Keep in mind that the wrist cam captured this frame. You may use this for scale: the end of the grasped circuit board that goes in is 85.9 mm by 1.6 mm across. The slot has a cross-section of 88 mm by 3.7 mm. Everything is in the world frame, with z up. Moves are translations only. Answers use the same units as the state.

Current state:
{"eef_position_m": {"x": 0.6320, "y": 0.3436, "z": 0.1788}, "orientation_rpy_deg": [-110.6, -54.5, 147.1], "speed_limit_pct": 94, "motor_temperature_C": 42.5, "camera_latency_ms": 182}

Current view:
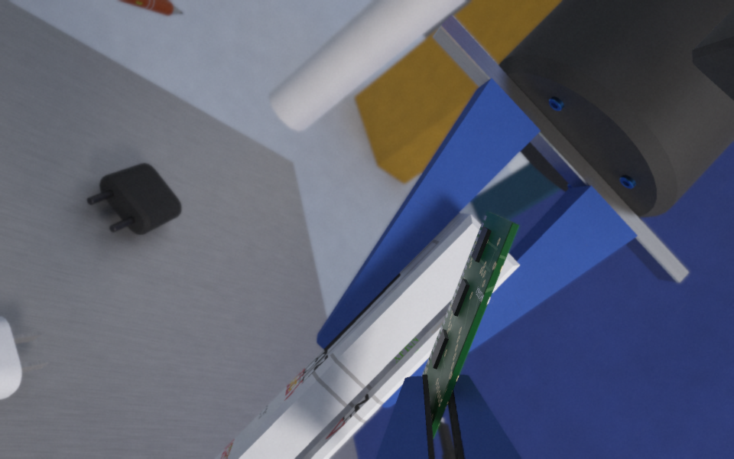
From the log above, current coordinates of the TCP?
{"x": 0.6320, "y": 0.3436, "z": 0.1788}
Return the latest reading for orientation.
[-110.6, -54.5, 147.1]
